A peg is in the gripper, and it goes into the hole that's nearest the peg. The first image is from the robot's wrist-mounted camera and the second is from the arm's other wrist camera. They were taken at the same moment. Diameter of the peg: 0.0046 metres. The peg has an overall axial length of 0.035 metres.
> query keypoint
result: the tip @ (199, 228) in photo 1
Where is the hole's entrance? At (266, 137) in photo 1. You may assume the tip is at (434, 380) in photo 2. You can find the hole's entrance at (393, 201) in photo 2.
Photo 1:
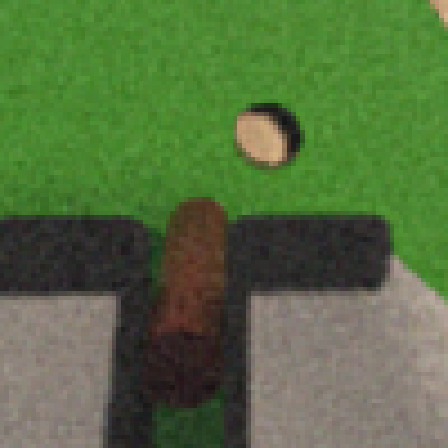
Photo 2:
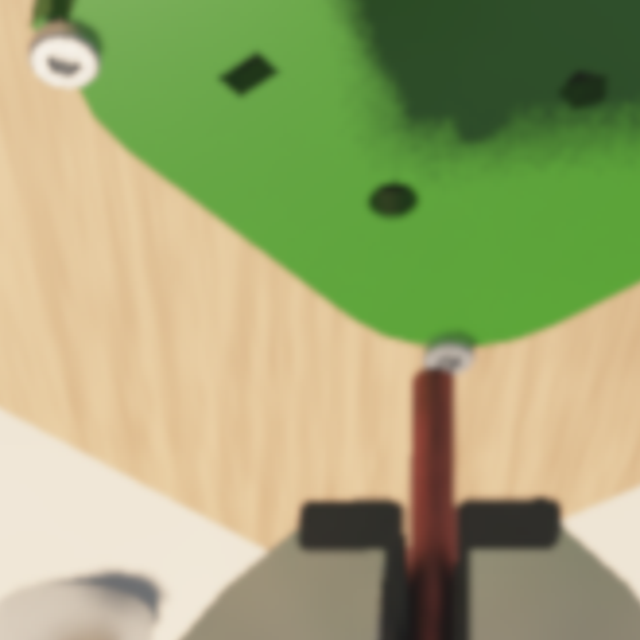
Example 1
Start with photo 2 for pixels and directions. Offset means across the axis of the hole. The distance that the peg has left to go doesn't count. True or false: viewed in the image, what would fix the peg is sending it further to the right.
False

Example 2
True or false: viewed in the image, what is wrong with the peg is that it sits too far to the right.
True

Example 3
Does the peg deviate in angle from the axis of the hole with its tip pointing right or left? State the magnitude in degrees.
5 deg right

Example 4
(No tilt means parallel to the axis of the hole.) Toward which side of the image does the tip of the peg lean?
Right

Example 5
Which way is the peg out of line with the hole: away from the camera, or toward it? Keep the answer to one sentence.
It is out of line toward the camera.
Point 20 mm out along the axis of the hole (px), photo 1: (243, 186)
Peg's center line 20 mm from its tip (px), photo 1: (191, 300)
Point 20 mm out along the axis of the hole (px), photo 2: (406, 339)
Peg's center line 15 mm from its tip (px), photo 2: (432, 506)
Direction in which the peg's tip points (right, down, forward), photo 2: [0.00, -0.81, 0.59]
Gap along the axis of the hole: 0.0268 m
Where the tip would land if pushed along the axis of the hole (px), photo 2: (414, 189)
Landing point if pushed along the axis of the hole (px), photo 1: (237, 157)
